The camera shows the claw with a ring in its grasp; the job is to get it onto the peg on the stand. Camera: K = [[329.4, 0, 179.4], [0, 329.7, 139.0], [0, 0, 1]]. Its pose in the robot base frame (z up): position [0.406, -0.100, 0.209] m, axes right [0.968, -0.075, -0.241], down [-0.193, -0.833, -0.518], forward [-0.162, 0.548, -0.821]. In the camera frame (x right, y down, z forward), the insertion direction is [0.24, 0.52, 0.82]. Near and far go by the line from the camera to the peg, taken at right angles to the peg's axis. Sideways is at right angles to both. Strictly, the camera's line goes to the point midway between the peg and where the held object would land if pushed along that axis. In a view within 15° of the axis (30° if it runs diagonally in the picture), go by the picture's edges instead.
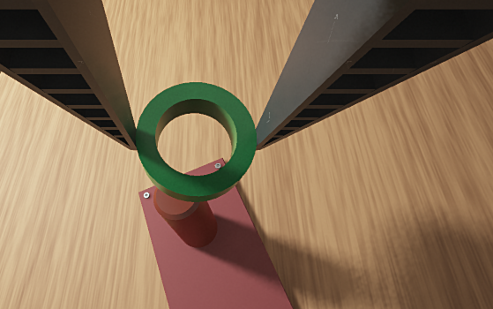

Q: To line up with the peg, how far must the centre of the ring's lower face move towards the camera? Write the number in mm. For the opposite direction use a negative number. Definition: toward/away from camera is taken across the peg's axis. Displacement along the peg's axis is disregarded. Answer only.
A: 10
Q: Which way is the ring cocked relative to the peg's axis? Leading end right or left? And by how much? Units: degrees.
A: Left, 7 degrees
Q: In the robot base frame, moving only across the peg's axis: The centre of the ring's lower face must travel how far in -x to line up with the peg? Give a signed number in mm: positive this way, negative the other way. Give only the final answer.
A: 14
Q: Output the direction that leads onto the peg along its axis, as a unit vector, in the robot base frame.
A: [0.00, 0.00, -1.00]
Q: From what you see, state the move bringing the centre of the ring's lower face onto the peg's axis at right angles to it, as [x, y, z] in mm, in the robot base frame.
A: [-14.0, -15.4, 0.0]
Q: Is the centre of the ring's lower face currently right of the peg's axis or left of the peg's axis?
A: Right
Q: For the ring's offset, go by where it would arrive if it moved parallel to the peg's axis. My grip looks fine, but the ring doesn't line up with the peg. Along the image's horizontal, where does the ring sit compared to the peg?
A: To the right of it.
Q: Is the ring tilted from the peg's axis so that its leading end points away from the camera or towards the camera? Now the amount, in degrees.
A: Away, 17 degrees
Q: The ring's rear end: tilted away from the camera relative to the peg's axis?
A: No
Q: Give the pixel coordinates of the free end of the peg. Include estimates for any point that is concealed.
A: (176, 194)
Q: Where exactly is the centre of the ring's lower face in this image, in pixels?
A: (194, 147)
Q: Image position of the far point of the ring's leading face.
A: (172, 102)
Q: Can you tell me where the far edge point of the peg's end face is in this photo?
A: (168, 177)
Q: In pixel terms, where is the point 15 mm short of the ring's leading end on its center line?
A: (196, 136)
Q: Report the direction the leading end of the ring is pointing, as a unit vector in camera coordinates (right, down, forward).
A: [0.00, 0.33, 0.94]
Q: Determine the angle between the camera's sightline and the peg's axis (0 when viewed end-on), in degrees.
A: 27 degrees
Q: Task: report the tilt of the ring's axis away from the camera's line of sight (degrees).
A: 18 degrees
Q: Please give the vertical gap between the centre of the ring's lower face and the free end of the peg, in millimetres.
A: 15 mm
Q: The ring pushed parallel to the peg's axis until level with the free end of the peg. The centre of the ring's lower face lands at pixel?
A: (200, 161)
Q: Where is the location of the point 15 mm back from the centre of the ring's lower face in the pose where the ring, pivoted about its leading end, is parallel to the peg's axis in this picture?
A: (187, 130)
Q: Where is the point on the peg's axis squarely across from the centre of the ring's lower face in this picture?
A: (167, 181)
